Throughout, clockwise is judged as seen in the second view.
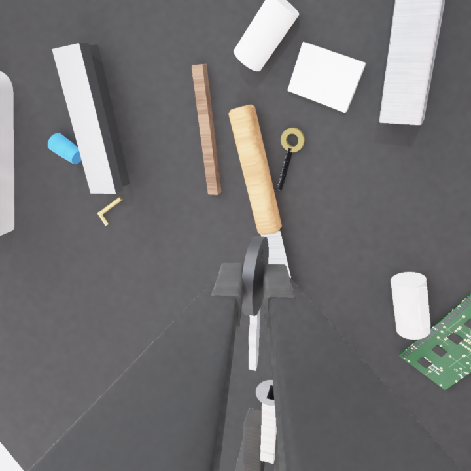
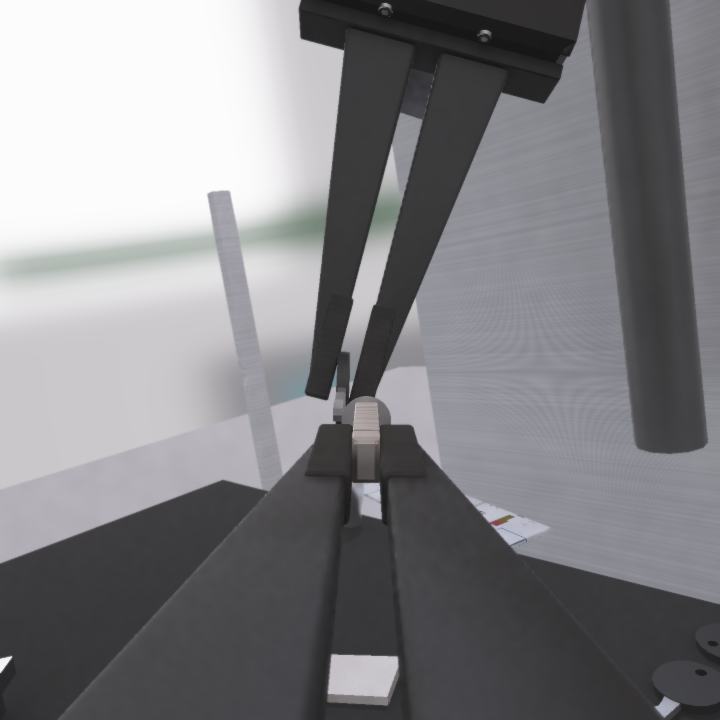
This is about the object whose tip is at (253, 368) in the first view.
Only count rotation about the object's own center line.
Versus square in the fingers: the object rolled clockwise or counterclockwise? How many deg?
12 degrees counterclockwise

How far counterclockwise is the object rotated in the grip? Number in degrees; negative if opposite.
12
